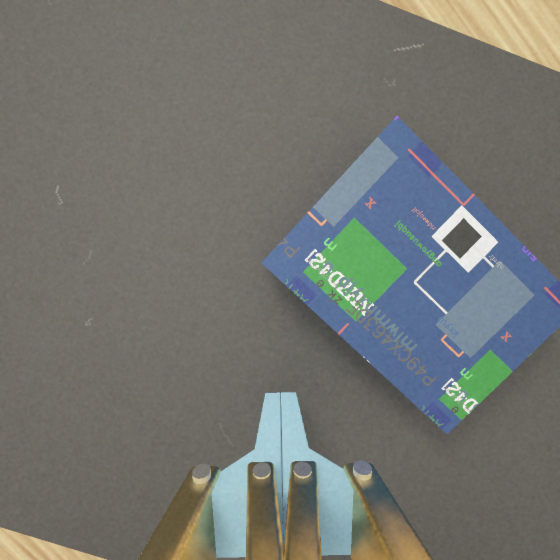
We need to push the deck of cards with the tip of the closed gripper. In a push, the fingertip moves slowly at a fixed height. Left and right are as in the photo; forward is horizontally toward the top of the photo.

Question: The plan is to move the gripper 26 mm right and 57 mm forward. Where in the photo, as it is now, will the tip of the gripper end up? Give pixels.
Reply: (352, 269)

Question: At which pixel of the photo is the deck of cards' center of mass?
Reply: (411, 281)

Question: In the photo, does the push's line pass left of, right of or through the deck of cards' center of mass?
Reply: Left of it

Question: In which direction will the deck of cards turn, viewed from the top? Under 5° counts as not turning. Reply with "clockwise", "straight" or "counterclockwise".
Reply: clockwise

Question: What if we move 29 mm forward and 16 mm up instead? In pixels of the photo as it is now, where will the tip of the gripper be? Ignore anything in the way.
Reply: (281, 359)
